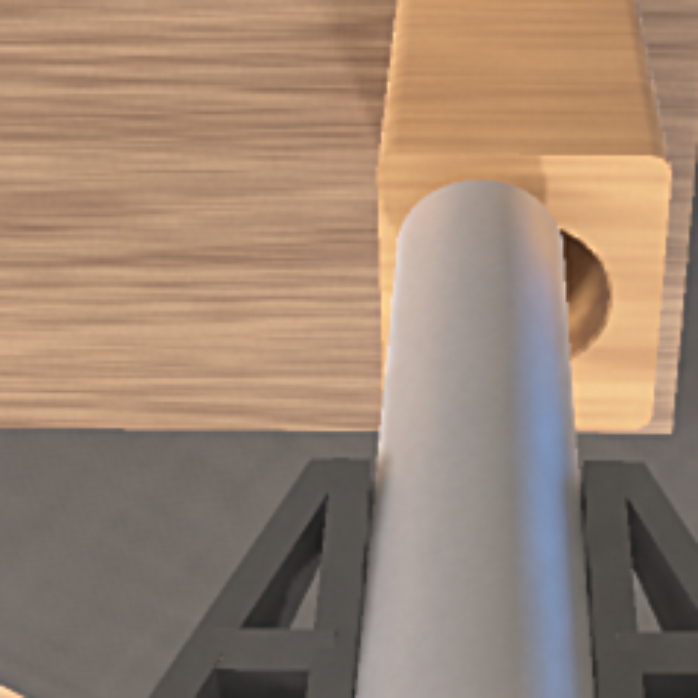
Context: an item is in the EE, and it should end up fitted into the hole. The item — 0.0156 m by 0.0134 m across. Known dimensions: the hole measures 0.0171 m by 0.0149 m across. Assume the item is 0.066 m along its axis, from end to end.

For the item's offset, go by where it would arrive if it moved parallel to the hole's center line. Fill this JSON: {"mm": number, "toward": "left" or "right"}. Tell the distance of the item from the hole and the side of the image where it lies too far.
{"mm": 3.3, "toward": "left"}
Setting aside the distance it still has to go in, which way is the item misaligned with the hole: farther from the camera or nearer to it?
Nearer
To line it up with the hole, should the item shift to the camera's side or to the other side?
the other side
